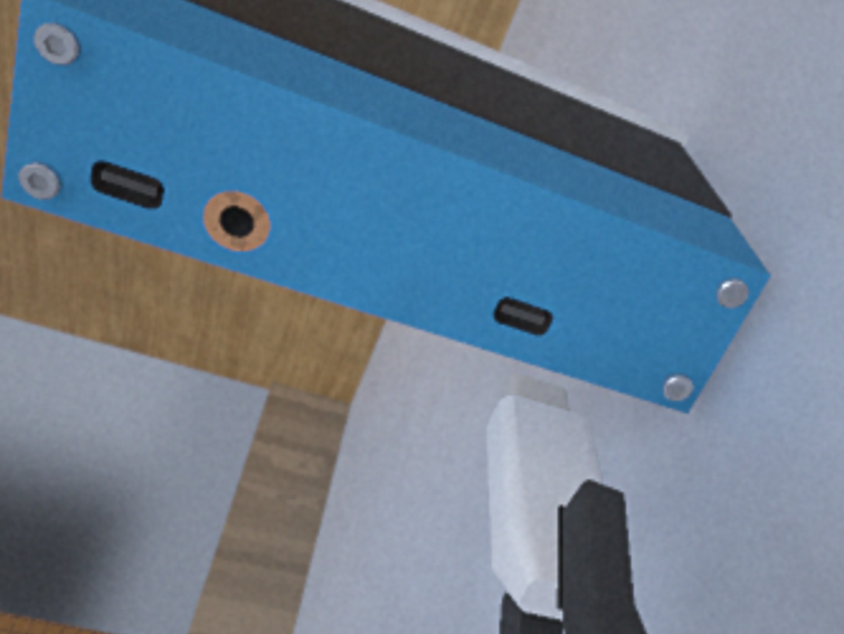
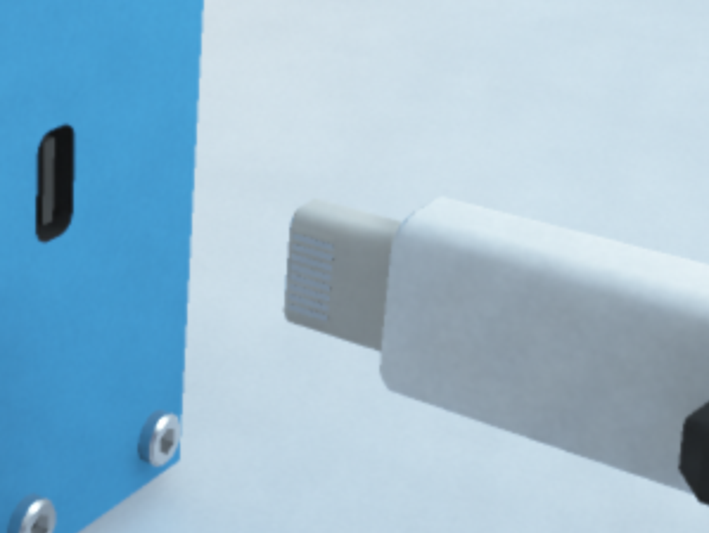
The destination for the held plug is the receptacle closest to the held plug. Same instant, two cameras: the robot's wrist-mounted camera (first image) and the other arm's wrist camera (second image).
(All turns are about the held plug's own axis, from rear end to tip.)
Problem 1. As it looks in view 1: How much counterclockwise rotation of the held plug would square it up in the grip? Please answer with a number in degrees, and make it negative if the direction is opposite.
-3.4
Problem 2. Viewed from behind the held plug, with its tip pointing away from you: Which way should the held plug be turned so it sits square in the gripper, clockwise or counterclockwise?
Clockwise
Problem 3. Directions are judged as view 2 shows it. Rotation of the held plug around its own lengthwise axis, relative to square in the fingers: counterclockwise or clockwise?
Counterclockwise
